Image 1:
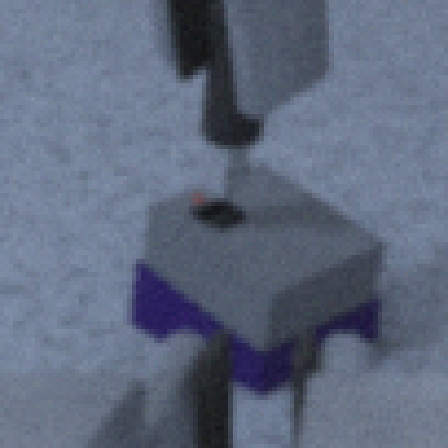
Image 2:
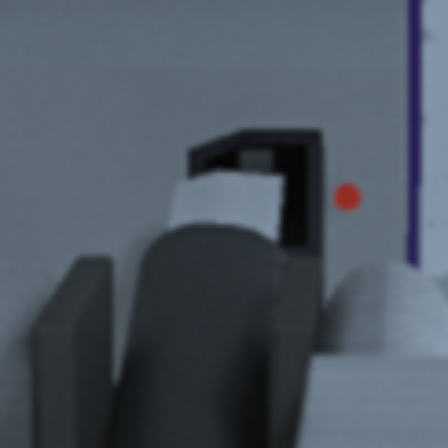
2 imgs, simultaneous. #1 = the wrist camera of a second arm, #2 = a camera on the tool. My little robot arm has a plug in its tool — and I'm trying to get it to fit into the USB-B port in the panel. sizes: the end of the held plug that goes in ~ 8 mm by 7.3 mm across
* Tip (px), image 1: (223, 186)
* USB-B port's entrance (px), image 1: (219, 215)
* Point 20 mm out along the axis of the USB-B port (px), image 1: (232, 130)
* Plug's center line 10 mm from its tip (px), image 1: (229, 143)
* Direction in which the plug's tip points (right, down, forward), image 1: [-0.17, 0.79, 0.59]
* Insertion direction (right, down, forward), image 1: [-0.17, 0.80, 0.58]
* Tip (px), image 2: (225, 222)
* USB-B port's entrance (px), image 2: (256, 195)
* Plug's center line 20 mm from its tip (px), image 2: (207, 357)
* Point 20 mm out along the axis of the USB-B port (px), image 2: (242, 325)
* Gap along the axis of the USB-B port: 8.5 mm
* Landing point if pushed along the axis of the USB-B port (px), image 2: (232, 171)
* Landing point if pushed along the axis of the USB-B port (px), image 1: (218, 221)

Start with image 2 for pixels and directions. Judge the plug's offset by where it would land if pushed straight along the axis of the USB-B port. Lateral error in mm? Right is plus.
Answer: -1.9 mm

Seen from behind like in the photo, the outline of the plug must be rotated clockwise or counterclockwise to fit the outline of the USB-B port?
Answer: counterclockwise

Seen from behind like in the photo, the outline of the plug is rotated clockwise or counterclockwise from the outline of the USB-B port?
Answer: clockwise

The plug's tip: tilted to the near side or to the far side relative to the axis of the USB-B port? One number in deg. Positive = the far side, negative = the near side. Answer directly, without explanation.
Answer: 0

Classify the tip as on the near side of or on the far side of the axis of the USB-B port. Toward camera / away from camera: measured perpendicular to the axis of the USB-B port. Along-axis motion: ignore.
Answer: Near side

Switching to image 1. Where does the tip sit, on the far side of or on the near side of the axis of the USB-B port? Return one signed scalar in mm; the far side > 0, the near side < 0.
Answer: -2.6

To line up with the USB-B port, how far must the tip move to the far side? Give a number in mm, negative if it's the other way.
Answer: 2.6
